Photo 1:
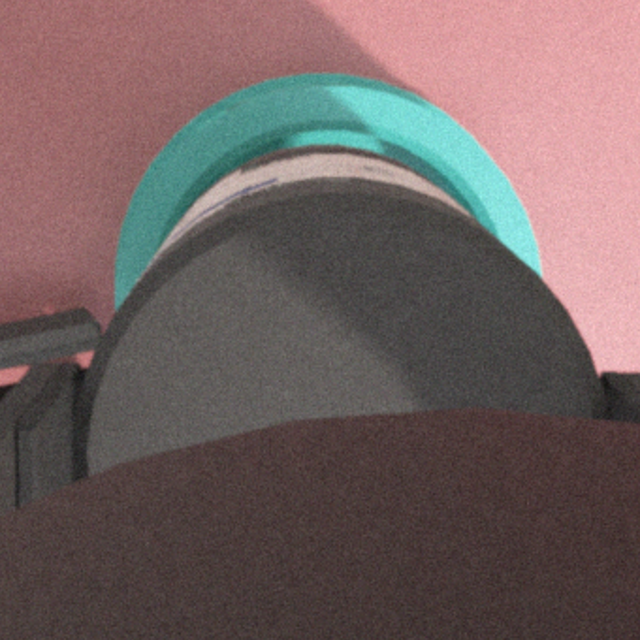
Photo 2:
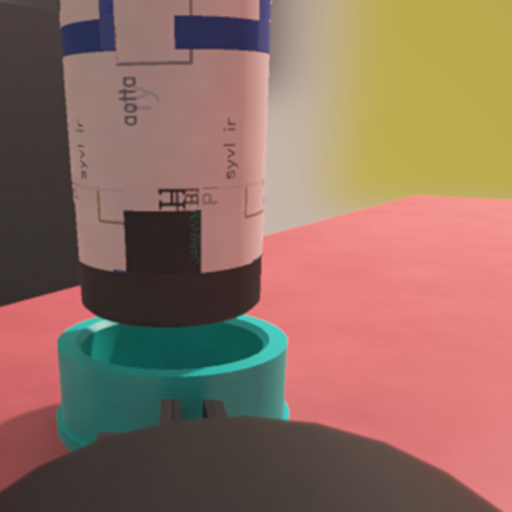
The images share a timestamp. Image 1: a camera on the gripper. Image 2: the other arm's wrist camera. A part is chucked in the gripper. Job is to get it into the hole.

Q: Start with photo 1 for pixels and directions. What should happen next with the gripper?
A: Shift the part 2 mm to the right. Then guide it straight in.
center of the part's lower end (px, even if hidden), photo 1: (323, 313)
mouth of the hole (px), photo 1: (330, 302)
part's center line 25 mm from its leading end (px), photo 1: (326, 336)
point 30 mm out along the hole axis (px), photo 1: (340, 329)
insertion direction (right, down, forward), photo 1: [-0.05, -0.16, 0.99]
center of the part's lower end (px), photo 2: (171, 301)
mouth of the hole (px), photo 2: (172, 336)
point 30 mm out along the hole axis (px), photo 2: (171, 249)
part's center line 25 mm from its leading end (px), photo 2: (169, 226)
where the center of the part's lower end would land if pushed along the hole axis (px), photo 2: (171, 338)
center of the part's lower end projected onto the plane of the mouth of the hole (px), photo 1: (320, 302)
